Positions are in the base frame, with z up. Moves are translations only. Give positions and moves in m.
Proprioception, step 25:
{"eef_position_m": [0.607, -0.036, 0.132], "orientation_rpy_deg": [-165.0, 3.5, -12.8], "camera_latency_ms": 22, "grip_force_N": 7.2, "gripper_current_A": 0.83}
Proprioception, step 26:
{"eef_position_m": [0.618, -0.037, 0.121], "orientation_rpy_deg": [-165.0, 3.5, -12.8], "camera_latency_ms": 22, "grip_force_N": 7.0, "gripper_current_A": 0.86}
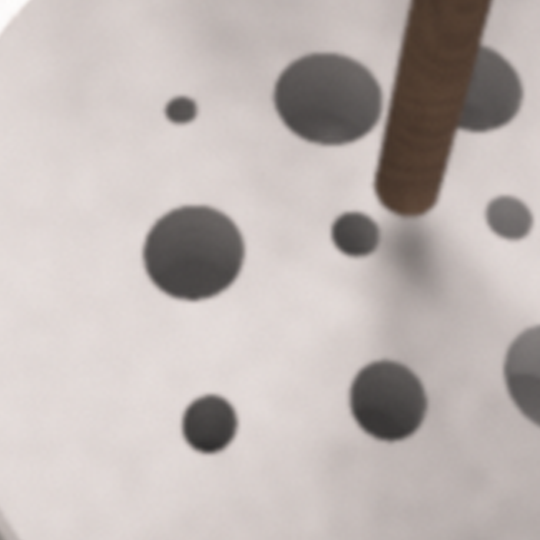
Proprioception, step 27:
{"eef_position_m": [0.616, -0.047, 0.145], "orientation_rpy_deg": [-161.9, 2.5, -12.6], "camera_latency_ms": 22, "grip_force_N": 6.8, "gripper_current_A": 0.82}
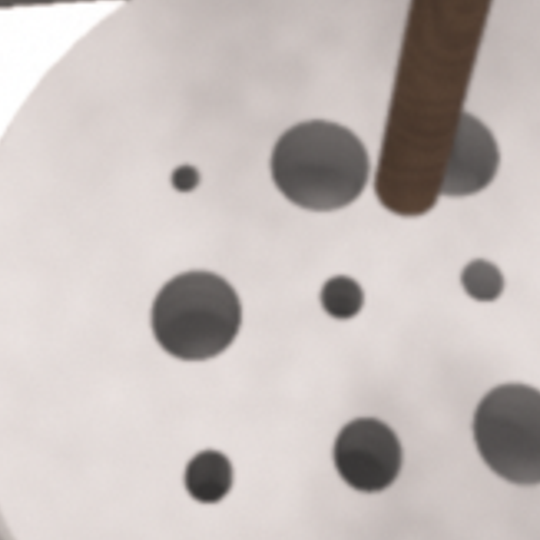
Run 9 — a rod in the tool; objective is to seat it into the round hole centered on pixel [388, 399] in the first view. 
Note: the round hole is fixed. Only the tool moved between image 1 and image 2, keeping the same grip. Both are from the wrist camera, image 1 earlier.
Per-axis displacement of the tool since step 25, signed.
[0.009, -0.011, 0.013]
